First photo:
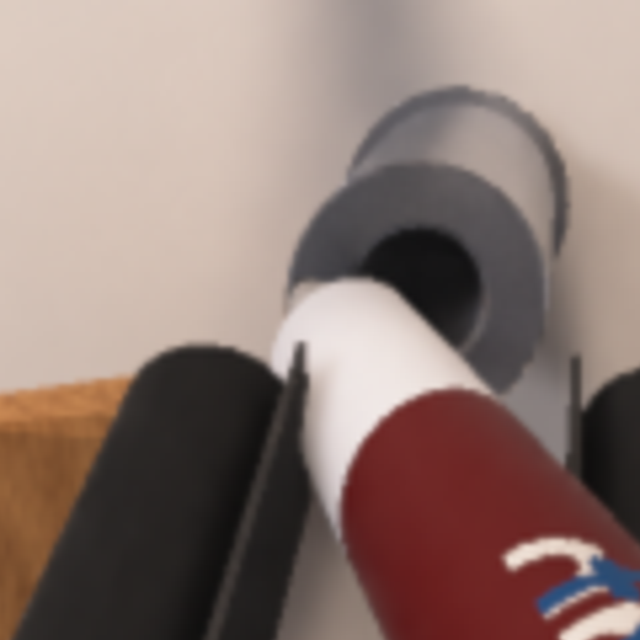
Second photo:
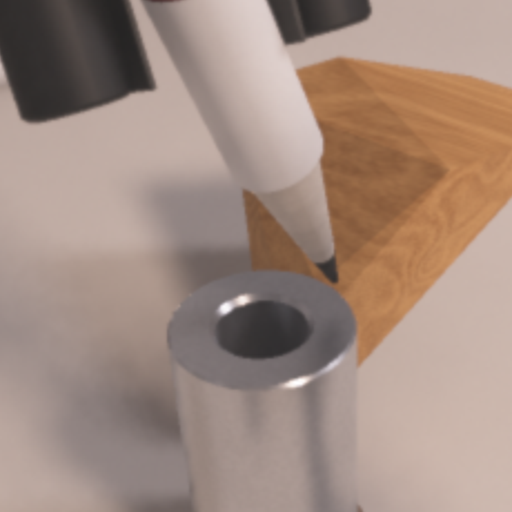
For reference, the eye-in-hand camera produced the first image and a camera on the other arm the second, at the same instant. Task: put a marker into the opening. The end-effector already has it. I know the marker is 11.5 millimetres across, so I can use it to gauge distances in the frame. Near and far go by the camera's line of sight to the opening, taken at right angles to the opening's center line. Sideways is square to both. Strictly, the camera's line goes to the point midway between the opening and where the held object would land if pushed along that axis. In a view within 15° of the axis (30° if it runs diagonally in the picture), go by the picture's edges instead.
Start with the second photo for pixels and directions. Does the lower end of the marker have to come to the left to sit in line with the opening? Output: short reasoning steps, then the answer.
Leading end at [334, 280], opening at [261, 324]
Gap along the axis ≈ 3.5 mm
Pushed straight in, it lands at [335, 301]
Its miss has a component of 74.6 px to the right
Scale that way ≈ 7.47 px/mm
Offset = 74.6 / 7.47 = 10.0 mm
=> Yes
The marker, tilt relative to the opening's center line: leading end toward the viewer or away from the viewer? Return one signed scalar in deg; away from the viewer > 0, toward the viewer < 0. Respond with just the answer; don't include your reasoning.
+13
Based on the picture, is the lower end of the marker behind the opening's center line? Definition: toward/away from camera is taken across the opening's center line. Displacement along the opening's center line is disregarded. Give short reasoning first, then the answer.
The second photo: leading end at [334, 280], opening at [261, 324]
The first photo: leading end at [298, 285], opening at [416, 297]
Let g be the gap along the axis, d the offset away from the second photo's camera, and s the offset to the right in the second photo
s ≈ 10.0 mm
In the second photo it looks 5.1 mm out along the axis: 0.78 g + 0.62 d - 0.03 s = 5.1
In the first photo it looks 3.1 mm out along the axis: 0.28 g + 0.94 d - 0.19 s = 3.1
Solving: g = 3.5 mm, d = 4.3 mm
=> Yes
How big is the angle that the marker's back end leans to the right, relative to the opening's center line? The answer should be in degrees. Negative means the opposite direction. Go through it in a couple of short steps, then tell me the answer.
Leading end at [334, 280]
30 mm back along its center line: [258, 117]
If it were straight, that would be at [330, 71]
The difference has a component of 74.3 px to the left
At about 8.78 px/mm, that's 74.3 / 8.78 = 8.5 mm
Its back end leans asin(8.5 / 30) = 16° that way, so its leading end points to the right
=> -16
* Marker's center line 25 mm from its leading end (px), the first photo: [350, 362]
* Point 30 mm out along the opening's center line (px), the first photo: [367, 414]
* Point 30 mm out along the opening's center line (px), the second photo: [246, 120]
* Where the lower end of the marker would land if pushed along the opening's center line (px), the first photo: [305, 275]
